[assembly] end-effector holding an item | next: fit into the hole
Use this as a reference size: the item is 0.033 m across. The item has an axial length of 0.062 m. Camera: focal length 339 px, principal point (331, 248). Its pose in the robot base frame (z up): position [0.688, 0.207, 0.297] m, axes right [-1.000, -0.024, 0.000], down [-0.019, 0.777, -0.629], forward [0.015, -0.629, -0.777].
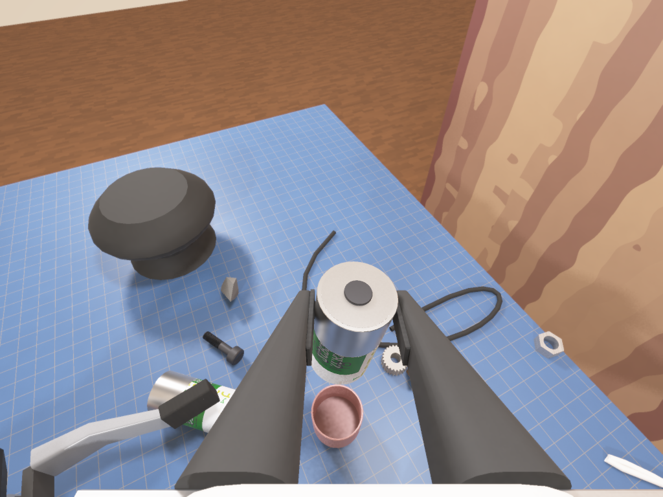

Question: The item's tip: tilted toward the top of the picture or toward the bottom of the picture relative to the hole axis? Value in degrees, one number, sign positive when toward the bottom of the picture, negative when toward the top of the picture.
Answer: 1
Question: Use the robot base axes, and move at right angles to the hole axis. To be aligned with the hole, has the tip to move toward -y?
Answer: No
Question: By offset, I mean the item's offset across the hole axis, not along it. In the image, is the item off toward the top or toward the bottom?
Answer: Top
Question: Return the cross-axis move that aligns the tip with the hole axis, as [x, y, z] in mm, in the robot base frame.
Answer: [-0.2, 7.7, 0.0]
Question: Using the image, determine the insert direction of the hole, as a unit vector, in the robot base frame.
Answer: [0.00, 0.00, -1.00]
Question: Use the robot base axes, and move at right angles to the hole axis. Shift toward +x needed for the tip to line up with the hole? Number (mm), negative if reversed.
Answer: 0
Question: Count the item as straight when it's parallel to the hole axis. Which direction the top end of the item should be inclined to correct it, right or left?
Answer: It should be inclined to the left.
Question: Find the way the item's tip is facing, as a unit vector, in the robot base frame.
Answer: [0.11, 0.01, -0.99]
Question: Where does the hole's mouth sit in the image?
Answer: (337, 411)
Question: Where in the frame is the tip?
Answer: (339, 353)
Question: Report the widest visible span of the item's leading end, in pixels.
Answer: 62 px
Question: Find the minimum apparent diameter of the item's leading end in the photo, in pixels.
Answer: 58 px
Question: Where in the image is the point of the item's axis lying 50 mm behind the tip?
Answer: (353, 307)
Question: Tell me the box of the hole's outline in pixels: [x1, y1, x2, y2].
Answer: [312, 386, 361, 438]
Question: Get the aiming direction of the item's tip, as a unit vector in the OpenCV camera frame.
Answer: [-0.11, 0.63, 0.77]
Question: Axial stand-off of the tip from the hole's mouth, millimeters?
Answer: Can't tell exactly when looking along the axis: probably 75 to 103 mm. A look from the side would help.
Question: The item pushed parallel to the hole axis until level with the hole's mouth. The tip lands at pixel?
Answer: (337, 400)
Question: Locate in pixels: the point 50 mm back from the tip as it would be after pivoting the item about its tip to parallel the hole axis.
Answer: (341, 308)
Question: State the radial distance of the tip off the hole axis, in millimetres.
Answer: 8 mm
